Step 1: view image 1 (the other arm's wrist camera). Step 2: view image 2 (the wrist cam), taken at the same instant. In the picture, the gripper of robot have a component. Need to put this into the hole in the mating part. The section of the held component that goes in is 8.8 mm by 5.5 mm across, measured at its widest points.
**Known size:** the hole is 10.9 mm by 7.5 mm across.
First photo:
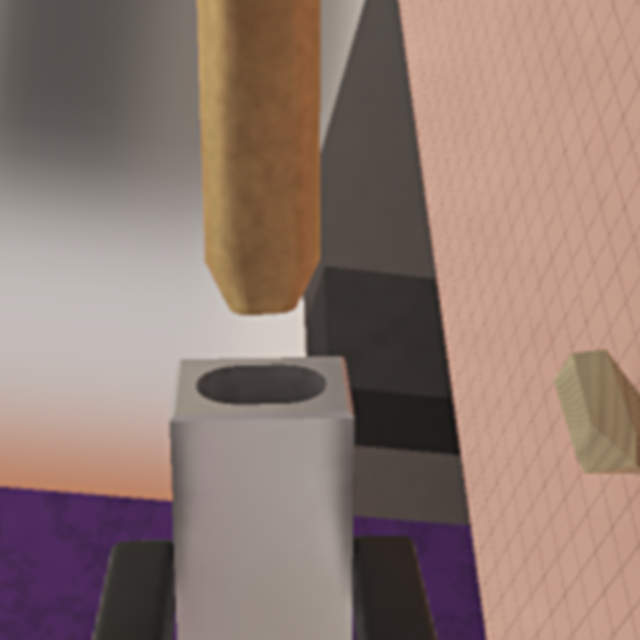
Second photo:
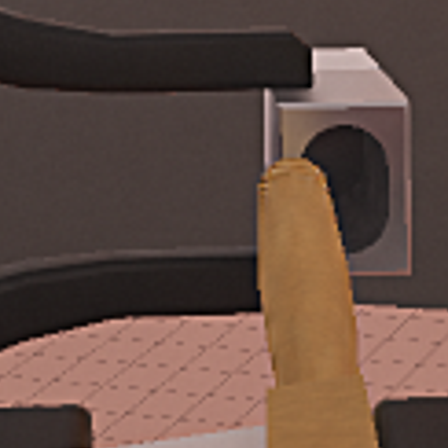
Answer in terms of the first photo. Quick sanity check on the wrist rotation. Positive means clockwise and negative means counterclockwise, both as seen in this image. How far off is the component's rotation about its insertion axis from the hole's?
-7°

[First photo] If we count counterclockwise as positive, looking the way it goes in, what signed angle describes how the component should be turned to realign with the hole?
-7°

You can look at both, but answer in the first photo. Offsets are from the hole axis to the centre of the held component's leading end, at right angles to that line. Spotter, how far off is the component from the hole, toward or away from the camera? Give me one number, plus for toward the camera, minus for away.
+4 mm

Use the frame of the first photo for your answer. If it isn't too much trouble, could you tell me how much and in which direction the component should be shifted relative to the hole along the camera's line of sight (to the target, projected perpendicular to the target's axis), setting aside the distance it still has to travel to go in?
4 mm away from the camera

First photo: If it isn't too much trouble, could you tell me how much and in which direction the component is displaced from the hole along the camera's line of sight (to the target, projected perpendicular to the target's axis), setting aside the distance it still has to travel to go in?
4 mm toward the camera
